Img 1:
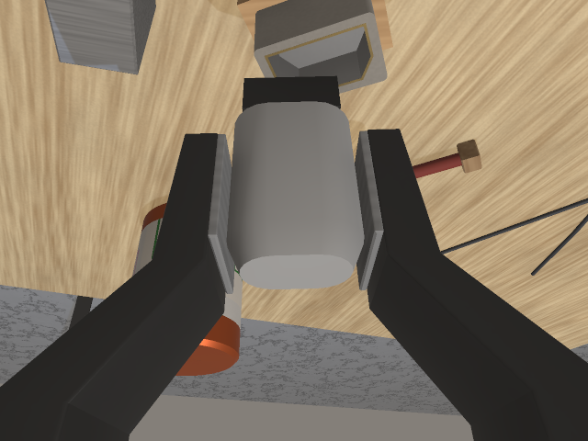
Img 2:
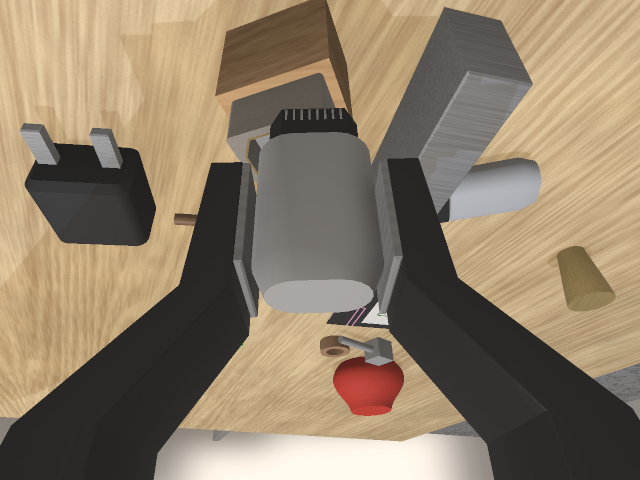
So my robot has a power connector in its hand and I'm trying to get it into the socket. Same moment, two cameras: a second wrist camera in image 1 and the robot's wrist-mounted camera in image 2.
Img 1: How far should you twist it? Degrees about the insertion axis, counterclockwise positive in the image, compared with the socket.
+19

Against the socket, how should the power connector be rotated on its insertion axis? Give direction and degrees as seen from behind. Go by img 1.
Anticlockwise 19°

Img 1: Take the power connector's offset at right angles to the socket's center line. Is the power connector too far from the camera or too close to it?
Too far from the camera, by 7 mm.

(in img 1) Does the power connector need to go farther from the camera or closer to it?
Closer to the camera, by 7 mm.

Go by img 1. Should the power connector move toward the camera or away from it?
toward

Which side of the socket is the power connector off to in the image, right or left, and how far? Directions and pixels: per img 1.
Left, 7 mm

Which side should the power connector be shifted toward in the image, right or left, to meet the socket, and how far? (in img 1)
Right, 7 mm

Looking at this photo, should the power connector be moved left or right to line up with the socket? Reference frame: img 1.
It should be moved right.
